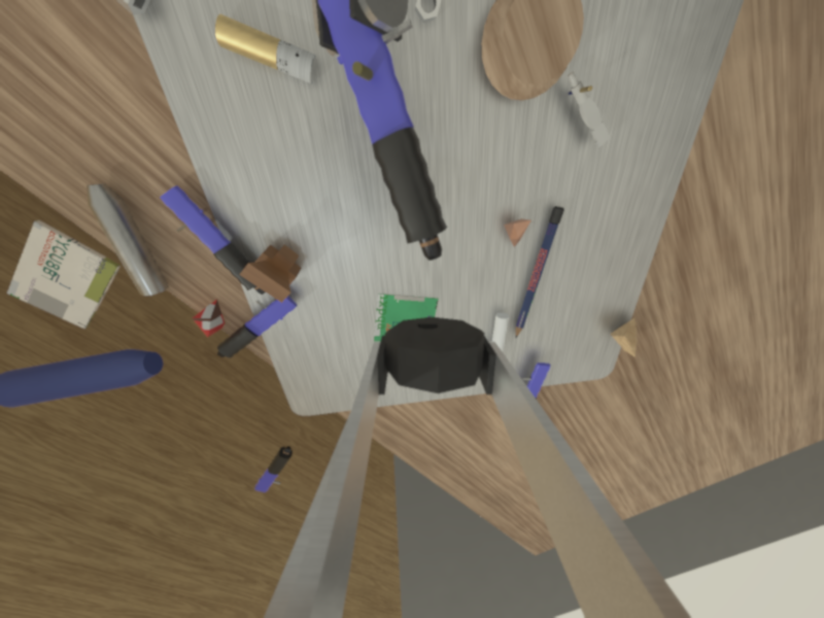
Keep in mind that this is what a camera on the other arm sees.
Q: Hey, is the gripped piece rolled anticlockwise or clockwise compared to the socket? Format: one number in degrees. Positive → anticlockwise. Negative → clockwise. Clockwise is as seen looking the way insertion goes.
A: -18
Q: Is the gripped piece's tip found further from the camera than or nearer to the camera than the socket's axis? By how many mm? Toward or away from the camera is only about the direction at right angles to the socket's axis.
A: further, 1 mm
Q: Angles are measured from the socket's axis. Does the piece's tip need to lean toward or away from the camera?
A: It needs to lean toward the camera.
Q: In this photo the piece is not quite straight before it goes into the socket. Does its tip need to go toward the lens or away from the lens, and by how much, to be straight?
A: Toward the lens, 8°
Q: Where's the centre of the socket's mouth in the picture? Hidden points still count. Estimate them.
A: (428, 325)
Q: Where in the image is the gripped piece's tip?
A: (435, 257)
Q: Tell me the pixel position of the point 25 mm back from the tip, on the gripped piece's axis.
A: (412, 191)
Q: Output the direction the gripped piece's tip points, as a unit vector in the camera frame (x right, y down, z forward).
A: [0.35, 0.87, 0.34]
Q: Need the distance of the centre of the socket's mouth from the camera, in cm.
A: 12.3 cm
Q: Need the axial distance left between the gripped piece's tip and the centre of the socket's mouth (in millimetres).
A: 27 mm
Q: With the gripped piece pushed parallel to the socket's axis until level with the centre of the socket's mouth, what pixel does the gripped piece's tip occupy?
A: (433, 325)
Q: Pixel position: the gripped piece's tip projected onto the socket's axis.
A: (429, 257)
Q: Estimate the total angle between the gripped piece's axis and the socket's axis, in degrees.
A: 21°
